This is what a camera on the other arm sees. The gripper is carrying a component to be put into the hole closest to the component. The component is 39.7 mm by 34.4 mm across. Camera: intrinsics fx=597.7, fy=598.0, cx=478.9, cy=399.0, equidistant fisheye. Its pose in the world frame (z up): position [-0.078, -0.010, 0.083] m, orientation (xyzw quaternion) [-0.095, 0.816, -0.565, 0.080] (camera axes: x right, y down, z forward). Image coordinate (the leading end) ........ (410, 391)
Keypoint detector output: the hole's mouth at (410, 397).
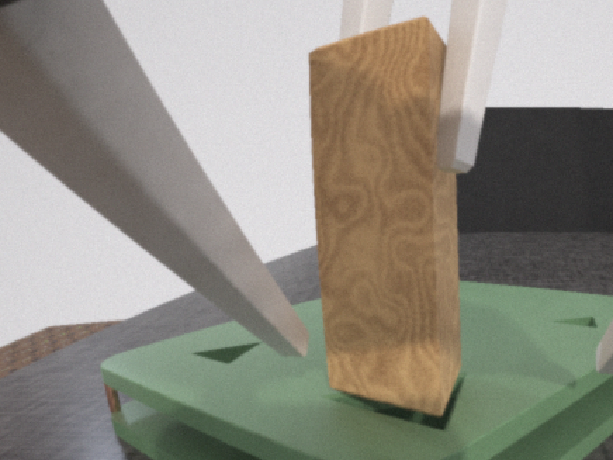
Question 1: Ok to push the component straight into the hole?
Yes. It's lined up and straight, so push it straight in.
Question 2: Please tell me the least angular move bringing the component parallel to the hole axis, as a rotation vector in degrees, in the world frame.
[0, 0, 0]
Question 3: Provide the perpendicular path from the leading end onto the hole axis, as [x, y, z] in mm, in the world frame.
[0.1, 0.4, 0.0]
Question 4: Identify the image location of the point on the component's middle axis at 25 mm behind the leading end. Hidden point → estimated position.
(405, 299)
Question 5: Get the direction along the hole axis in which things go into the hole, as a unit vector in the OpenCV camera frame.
[0.02, 0.94, 0.35]
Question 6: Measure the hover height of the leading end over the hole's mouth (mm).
1.5
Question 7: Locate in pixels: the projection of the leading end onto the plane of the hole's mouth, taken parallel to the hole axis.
(411, 396)
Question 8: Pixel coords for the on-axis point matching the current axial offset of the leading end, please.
(409, 392)
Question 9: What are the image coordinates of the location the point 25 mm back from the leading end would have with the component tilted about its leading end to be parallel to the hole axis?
(405, 299)
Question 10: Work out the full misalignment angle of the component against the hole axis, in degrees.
0.0
